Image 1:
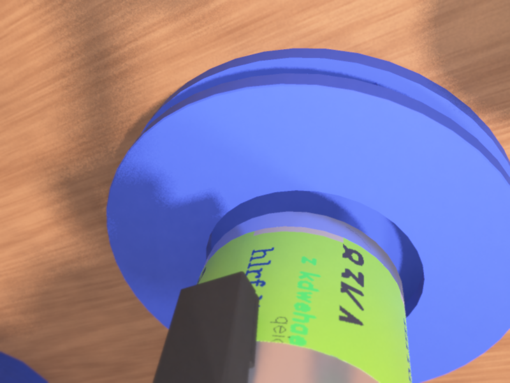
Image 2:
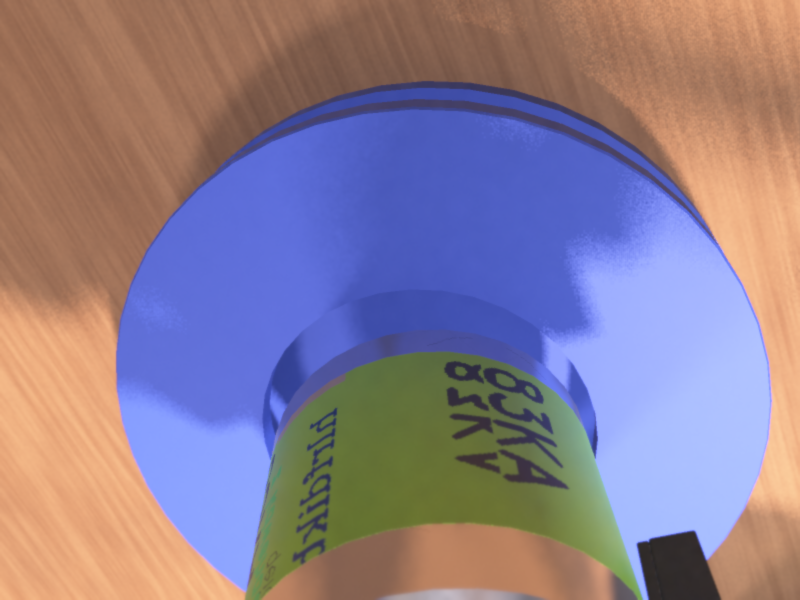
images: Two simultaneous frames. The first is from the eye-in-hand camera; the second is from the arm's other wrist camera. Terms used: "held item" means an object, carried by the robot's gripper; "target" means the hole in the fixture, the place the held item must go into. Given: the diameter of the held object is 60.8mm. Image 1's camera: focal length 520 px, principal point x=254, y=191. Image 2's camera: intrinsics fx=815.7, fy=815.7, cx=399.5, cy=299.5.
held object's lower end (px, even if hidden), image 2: x=429, y=456
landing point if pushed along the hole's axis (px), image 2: x=432, y=432
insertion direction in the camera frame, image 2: [0.12, -0.44, 0.89]
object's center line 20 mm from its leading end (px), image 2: x=434, y=530
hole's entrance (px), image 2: x=426, y=440
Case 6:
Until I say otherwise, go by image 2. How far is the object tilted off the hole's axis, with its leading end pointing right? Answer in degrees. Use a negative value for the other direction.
-8.0
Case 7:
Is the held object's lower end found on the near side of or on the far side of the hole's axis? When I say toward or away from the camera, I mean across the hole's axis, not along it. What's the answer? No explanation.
near side
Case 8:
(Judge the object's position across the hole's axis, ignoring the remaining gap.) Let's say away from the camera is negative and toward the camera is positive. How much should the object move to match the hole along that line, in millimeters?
-2.2 mm
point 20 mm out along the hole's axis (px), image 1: x=301, y=326
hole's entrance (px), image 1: x=310, y=275
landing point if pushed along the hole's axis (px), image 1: x=304, y=272
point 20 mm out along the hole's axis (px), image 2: x=416, y=504
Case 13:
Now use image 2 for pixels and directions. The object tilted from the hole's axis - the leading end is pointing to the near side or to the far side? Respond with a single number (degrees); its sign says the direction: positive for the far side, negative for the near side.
-1.5
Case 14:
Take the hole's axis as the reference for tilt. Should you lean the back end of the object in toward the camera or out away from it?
toward
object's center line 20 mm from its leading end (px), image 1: x=293, y=339
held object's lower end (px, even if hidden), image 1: x=300, y=291
